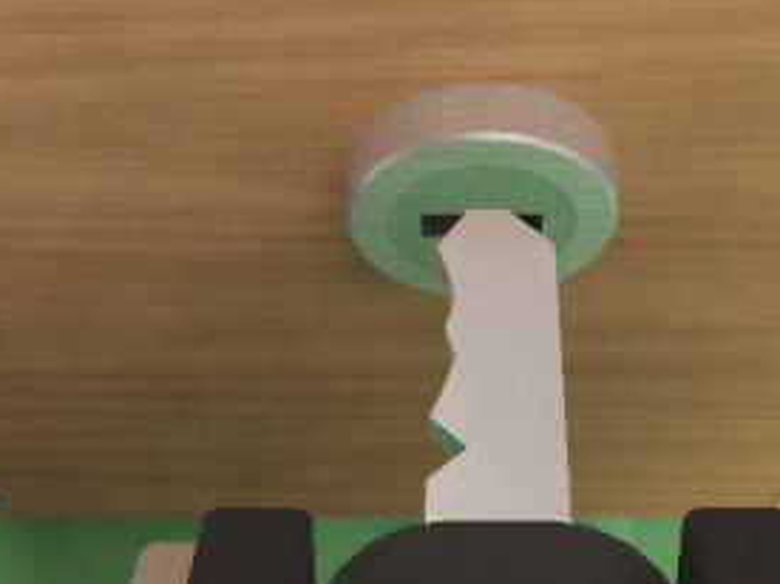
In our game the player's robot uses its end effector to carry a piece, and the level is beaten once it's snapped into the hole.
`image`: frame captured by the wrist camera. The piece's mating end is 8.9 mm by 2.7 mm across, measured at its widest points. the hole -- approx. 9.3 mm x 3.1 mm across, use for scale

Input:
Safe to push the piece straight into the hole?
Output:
No. Move the piece 9.3 mm to the far side. Then guide it straight in.
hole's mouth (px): [481, 224]
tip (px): [487, 221]
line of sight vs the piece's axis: 53°
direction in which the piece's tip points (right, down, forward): [0.00, -0.86, 0.51]
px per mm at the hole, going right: 12.9
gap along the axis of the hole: 6.6 mm
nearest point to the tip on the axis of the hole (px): [483, 295]
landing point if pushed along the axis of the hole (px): [485, 147]
